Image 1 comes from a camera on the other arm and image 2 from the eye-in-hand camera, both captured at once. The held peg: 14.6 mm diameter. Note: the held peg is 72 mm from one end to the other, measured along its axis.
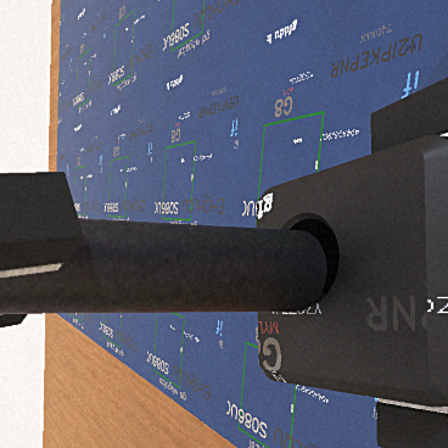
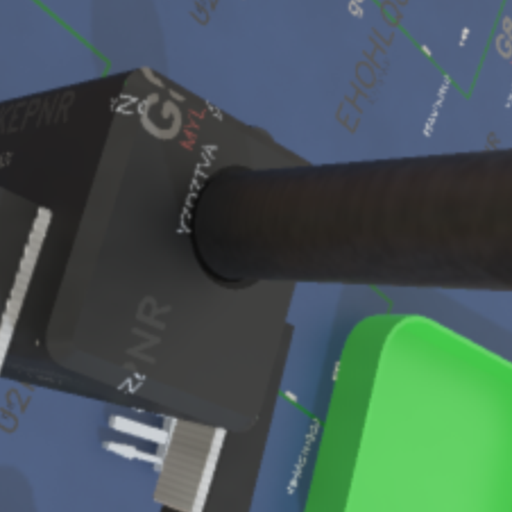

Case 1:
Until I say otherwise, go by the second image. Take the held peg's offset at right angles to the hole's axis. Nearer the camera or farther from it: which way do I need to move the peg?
Farther from it.
